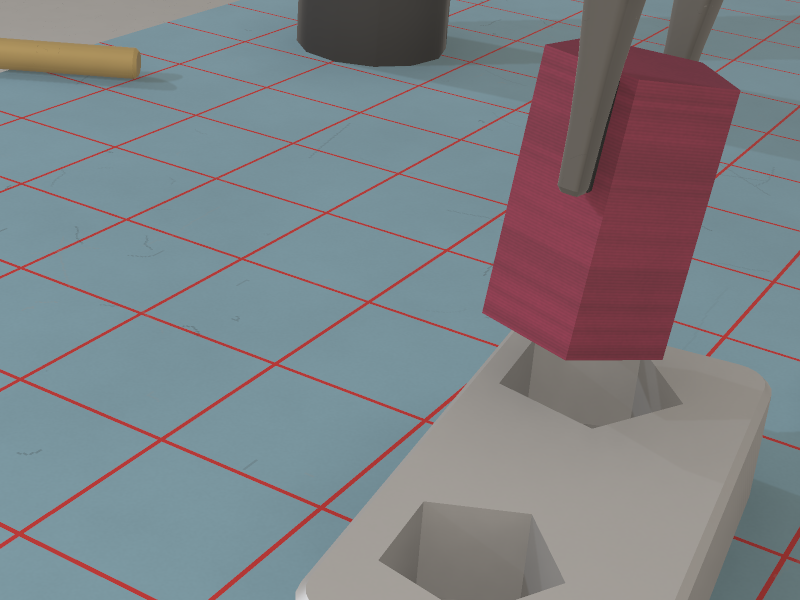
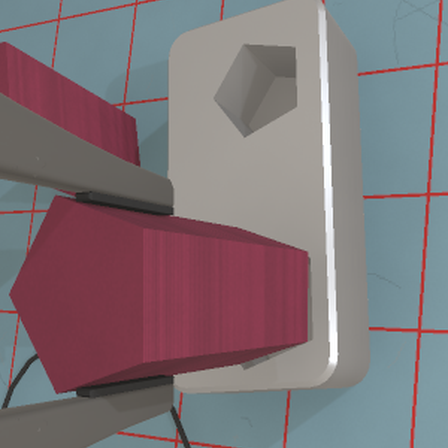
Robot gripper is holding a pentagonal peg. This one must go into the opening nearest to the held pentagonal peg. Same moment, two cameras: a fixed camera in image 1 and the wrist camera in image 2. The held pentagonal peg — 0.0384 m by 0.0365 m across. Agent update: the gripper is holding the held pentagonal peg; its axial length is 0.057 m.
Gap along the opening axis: 11 mm
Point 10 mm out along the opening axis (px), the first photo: (596, 337)
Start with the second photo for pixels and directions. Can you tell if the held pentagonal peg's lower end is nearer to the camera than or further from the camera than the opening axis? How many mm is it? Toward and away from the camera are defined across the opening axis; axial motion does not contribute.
5 mm nearer
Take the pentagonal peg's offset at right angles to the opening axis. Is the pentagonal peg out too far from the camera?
No
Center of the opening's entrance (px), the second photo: (261, 303)
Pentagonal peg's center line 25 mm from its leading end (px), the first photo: (603, 215)
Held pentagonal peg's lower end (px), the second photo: (256, 296)
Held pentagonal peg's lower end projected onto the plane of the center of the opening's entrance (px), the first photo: (567, 372)
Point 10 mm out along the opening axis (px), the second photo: (243, 298)
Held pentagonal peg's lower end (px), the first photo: (574, 326)
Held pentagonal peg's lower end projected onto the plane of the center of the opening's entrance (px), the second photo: (276, 302)
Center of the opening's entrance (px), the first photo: (590, 378)
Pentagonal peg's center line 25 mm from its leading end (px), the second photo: (195, 295)
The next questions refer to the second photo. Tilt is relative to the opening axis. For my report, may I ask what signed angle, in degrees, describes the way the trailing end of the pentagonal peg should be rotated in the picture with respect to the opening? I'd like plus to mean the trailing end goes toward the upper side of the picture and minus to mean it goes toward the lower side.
+9°
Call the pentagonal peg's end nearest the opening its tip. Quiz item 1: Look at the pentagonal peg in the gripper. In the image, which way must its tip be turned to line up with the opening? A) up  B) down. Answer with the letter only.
B
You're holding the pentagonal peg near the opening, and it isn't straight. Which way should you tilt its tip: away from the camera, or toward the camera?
away
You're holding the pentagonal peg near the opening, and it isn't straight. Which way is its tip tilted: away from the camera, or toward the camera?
toward
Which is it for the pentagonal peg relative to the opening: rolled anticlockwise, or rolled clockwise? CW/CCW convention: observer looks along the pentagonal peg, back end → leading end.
Clockwise
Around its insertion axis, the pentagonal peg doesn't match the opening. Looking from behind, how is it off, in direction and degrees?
Clockwise by 7°
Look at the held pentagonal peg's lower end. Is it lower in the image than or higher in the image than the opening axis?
Higher
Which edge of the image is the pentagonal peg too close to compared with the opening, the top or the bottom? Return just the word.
top
